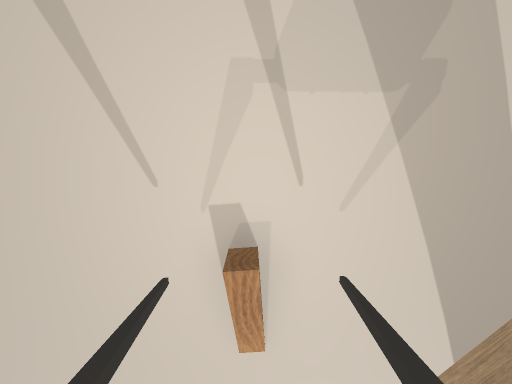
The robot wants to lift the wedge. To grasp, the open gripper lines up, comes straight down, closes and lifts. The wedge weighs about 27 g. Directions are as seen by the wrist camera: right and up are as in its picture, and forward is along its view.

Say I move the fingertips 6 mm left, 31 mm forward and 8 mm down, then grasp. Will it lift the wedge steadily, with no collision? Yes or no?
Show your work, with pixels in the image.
Open fingertips: (178, 272) and (313, 271)
Their height above the table: 14 mm
Way in: clear.
The fingers overlap it by 15 mm from their tips.
Width at the pads: 24 mm
Once gripped, the pads press on it head-on.
Weight: about 27 g
Center of mass: (246, 296), 26 mm horizontally from the middle of where it's gripped
The pads can hold that.
Answer: Yes
